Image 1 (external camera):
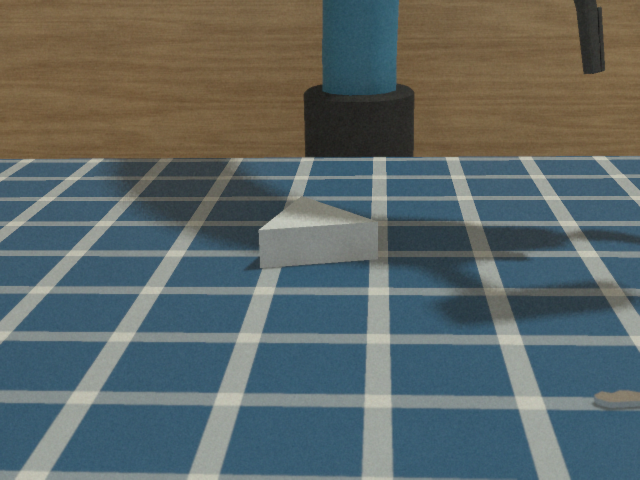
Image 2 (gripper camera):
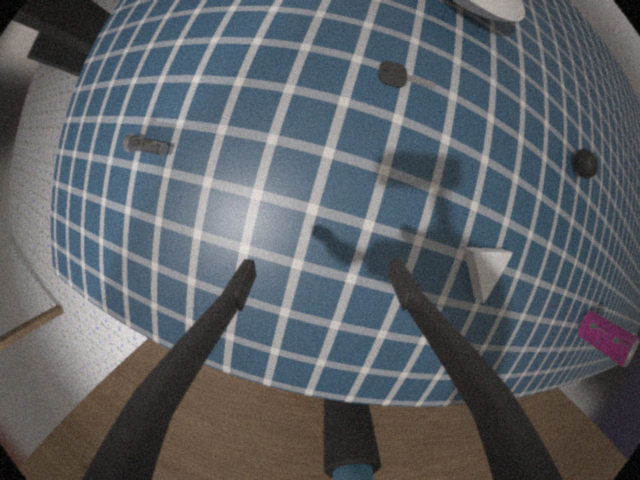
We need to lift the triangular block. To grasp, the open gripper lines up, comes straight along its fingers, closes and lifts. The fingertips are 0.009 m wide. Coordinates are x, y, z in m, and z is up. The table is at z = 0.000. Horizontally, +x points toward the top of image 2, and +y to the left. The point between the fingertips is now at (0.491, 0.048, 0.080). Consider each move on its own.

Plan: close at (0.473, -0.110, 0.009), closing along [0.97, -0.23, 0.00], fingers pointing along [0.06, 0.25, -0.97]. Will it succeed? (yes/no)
no

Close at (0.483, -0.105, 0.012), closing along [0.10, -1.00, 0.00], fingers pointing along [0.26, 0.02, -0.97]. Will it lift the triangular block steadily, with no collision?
Yes.

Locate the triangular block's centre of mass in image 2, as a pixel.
(486, 267)

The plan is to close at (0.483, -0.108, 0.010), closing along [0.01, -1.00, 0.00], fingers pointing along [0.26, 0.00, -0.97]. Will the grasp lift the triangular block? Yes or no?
Yes

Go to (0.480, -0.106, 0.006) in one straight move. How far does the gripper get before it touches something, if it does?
About 0.141 m

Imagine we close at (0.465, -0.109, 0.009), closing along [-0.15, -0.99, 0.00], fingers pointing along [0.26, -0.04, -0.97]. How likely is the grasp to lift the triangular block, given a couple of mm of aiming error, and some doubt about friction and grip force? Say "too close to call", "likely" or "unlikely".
too close to call

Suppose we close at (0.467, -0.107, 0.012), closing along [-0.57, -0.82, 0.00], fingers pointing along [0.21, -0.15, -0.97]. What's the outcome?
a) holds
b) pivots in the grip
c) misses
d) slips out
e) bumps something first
a
